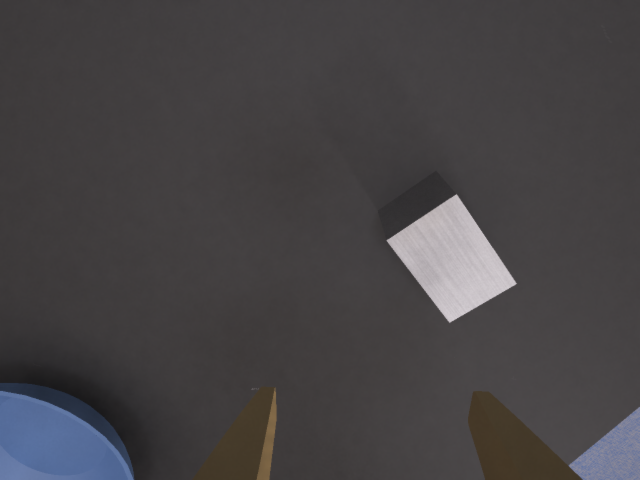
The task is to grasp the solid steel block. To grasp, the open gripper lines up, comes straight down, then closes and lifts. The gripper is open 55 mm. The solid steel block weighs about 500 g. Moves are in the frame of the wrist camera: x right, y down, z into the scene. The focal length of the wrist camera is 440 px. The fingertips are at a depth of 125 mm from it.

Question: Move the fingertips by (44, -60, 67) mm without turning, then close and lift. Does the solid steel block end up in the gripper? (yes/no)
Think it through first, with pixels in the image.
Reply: Open fingertips: (391, 208) and (518, 209)
Their height above the table: 24 mm
Way in: clear.
The fingers overlap it by 12 mm from their tips.
They meet a corner or a slope.
That's too steep for friction to hold.
Answer: no
